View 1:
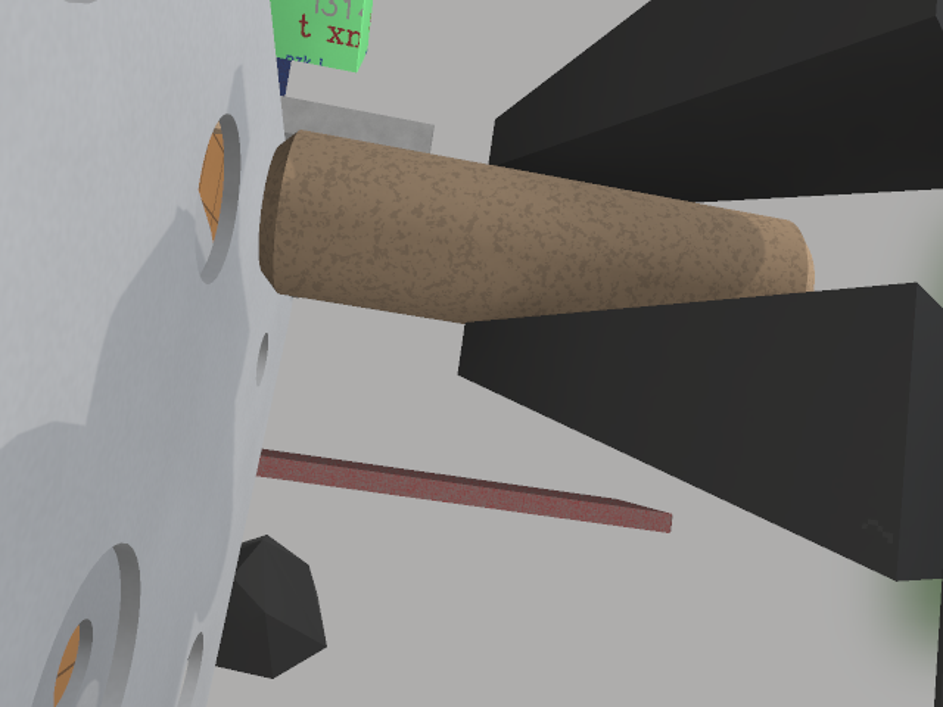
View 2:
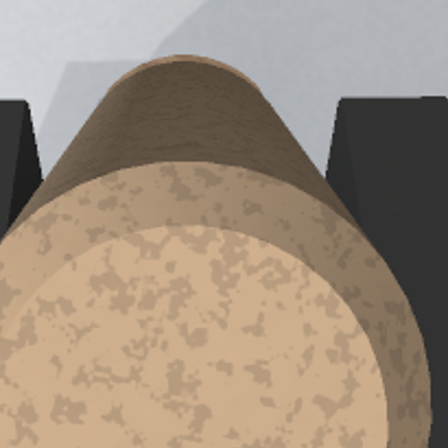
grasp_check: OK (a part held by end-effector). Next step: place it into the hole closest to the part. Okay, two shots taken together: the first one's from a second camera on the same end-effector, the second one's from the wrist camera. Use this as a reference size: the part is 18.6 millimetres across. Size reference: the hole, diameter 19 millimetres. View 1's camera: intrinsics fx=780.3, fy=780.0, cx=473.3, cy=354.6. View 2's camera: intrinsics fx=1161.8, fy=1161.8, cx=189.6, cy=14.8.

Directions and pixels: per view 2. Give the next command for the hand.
It's lined up and straight, so push it straight in.
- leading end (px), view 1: (273, 210)
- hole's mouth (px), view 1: (219, 200)
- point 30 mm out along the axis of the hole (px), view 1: (481, 246)
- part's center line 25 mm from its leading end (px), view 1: (489, 247)
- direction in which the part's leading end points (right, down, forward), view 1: [-0.98, -0.16, -0.11]
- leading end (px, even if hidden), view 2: (184, 164)
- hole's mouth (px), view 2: (184, 155)
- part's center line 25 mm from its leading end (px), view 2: (184, 221)
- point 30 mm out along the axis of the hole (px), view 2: (185, 220)
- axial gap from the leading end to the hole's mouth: 5.9 mm
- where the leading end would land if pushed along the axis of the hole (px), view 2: (184, 154)
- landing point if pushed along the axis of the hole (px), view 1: (220, 200)
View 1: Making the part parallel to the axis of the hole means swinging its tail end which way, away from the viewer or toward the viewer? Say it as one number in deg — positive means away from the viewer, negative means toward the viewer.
0.0
